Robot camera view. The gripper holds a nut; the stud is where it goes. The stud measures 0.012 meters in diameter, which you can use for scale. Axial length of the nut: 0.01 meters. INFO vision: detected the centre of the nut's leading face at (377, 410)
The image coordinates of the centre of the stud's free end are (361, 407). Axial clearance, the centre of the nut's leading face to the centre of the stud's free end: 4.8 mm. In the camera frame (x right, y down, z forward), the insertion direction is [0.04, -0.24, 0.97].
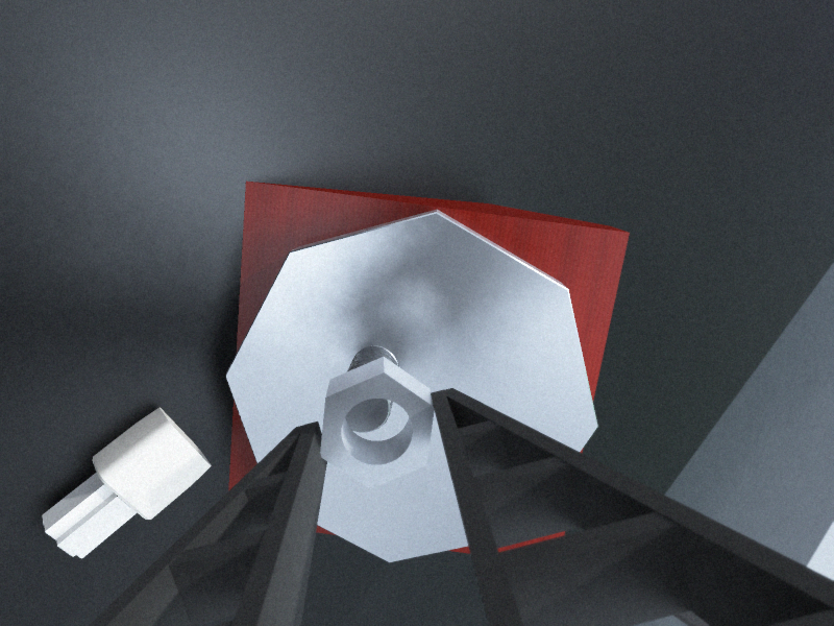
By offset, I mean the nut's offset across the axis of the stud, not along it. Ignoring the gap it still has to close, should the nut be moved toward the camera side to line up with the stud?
No
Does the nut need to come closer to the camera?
No.
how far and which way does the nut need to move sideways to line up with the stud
3 mm left
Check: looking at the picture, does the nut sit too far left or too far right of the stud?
Too far right
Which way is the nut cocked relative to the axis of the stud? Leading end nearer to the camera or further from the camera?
further
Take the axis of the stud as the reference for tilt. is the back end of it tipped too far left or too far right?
right
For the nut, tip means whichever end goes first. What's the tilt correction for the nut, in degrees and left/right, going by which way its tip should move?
5.5° right
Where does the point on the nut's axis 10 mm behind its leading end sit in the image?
(377, 431)
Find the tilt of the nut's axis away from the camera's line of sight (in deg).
21.4°
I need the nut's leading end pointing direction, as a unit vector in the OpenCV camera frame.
[-0.07, -0.21, 0.98]
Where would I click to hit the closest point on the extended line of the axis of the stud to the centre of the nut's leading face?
(358, 416)
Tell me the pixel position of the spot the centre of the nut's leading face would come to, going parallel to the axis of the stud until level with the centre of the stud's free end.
(379, 401)
